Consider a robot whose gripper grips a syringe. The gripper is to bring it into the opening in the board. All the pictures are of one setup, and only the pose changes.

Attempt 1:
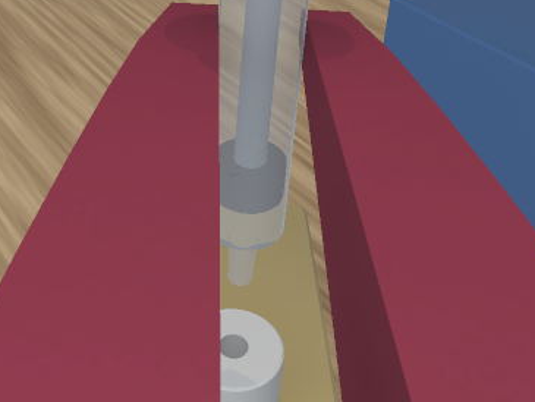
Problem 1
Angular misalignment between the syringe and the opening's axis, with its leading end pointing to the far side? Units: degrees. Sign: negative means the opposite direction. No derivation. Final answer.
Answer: 0
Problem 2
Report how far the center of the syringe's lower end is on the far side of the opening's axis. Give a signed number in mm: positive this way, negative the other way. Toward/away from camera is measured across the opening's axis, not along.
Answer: 0.0
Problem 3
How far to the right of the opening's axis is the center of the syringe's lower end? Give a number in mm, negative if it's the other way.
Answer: 0.0
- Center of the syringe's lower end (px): [239, 277]
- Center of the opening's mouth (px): [233, 346]

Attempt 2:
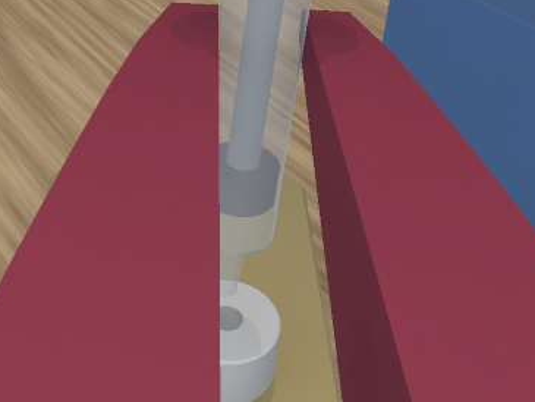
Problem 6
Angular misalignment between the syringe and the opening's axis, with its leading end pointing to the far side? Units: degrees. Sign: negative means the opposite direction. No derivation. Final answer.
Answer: -4
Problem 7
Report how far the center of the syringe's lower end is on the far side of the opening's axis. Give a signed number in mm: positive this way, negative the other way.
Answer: 1.5
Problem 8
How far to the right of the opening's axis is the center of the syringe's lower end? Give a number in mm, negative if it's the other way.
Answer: -0.9
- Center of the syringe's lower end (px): [224, 288]
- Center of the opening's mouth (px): [227, 318]

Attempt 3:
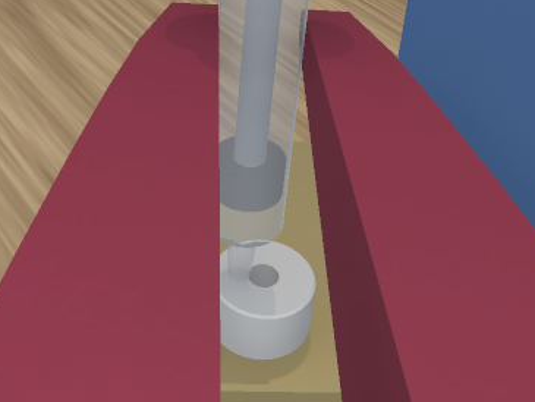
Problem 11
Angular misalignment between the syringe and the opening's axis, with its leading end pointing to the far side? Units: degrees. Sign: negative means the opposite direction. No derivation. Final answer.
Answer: 0
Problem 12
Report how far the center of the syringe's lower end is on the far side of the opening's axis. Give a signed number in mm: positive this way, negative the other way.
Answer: -0.4
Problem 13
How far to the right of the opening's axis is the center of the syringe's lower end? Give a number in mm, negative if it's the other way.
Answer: -4.2
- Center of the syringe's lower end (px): [239, 272]
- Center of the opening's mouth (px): [263, 275]

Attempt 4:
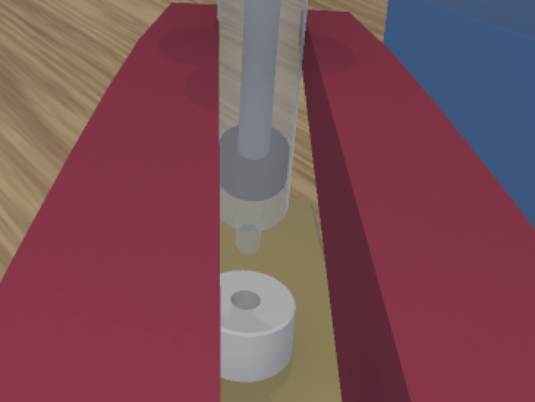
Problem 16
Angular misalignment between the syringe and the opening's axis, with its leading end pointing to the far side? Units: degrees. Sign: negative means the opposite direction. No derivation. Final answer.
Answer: 18
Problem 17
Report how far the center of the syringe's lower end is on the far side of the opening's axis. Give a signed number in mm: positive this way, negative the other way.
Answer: 2.8
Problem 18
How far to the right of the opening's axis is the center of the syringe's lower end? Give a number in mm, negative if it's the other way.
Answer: -0.4
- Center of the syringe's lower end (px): [247, 245]
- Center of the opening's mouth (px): [245, 299]
